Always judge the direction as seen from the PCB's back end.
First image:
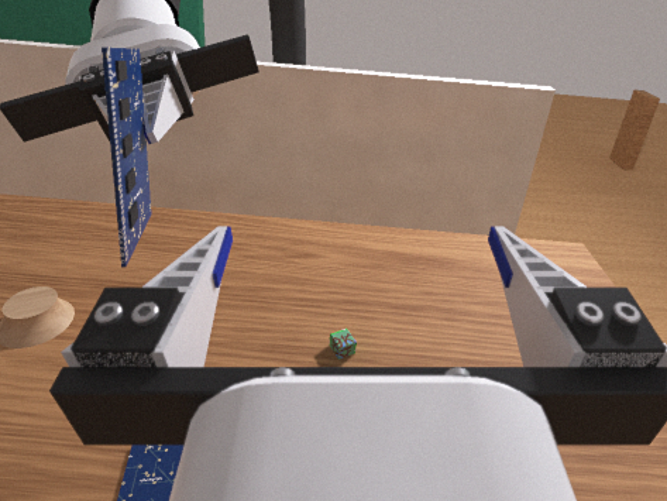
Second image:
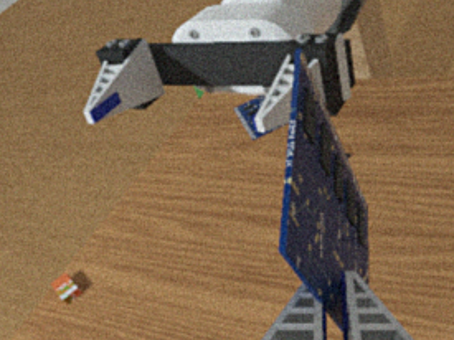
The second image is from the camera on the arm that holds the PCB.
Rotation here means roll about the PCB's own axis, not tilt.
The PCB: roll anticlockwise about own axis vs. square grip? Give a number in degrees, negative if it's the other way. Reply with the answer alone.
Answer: 17.3

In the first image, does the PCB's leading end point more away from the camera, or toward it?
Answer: Toward

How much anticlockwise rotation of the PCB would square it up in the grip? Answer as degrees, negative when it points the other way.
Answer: -17.3
